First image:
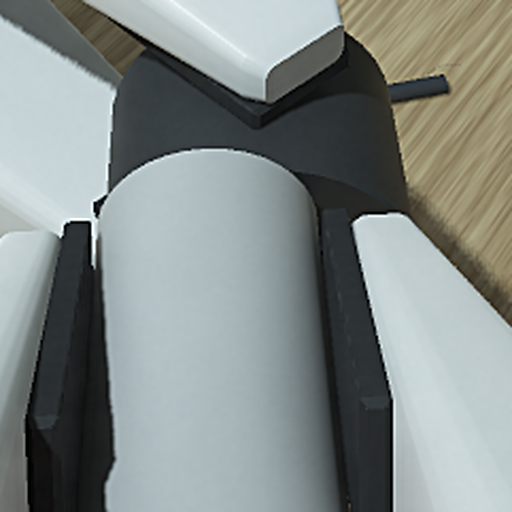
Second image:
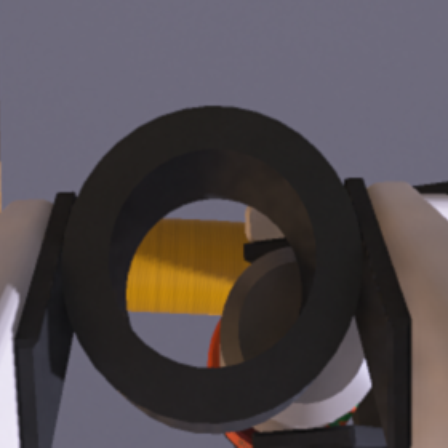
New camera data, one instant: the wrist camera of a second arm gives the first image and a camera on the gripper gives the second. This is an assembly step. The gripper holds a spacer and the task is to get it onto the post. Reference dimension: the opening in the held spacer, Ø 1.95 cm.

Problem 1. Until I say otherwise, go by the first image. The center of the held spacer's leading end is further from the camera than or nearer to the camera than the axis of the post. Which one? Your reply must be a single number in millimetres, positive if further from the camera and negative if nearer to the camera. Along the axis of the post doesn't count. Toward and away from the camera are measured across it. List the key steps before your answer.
Leading end at (262, 284), post at (207, 211)
Gap along the axis ≈ 0.2 mm
Pushed straight on, it lands at (262, 286)
Its miss has a component of 78.3 px further from the camera
Scale that way ≈ 8.1 px/mm
Offset = 78.3 / 8.1 = 9.7 mm
Answer: 9.7
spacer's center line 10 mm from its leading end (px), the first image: (257, 198)
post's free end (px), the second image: (303, 330)
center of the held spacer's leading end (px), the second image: (214, 288)
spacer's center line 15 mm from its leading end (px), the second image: (213, 264)
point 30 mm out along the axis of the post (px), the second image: (326, 283)
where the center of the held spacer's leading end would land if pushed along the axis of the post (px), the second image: (214, 289)
